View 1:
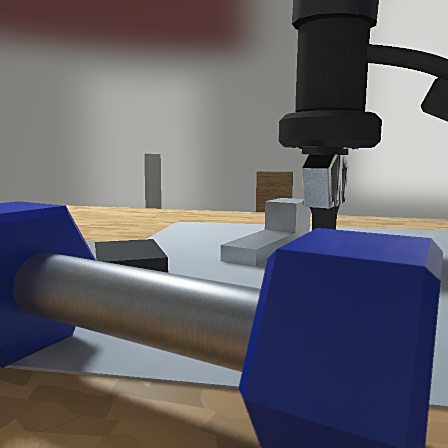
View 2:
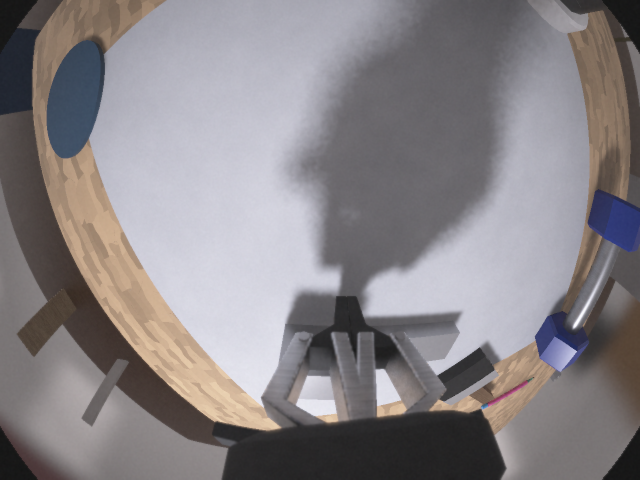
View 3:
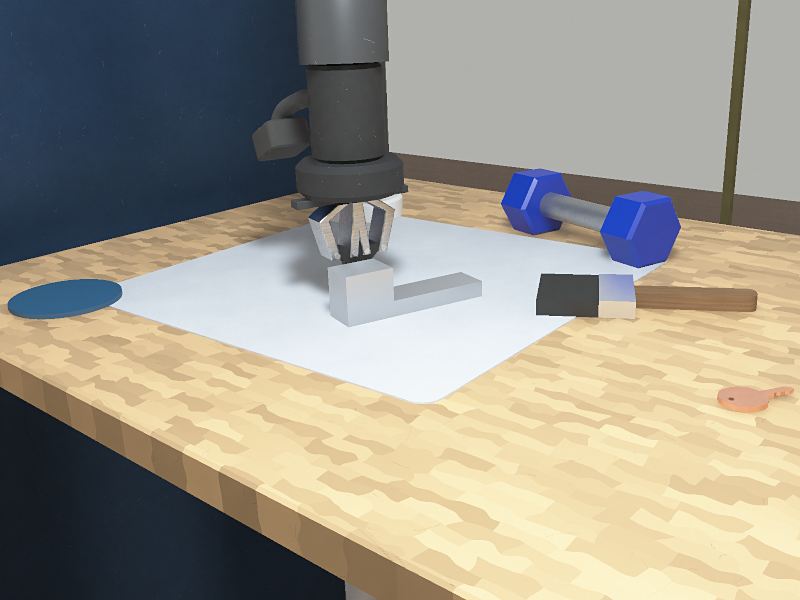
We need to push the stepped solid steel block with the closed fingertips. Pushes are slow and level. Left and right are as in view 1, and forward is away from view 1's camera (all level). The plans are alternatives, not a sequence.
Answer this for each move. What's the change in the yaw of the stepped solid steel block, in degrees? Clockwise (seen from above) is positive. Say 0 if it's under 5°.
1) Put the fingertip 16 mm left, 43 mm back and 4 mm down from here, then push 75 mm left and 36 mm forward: 47
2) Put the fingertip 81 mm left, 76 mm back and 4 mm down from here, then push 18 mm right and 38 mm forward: 0
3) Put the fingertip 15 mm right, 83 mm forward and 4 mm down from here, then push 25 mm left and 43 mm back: 0
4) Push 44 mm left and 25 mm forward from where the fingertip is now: -29
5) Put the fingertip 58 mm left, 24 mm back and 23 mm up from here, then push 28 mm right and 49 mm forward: 0
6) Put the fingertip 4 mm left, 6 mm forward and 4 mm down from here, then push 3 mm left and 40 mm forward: -14
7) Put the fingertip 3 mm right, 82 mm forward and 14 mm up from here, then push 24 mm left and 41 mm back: 0
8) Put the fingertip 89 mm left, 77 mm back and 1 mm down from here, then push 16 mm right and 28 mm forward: 0
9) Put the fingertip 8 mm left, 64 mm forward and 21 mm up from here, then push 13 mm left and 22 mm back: 0
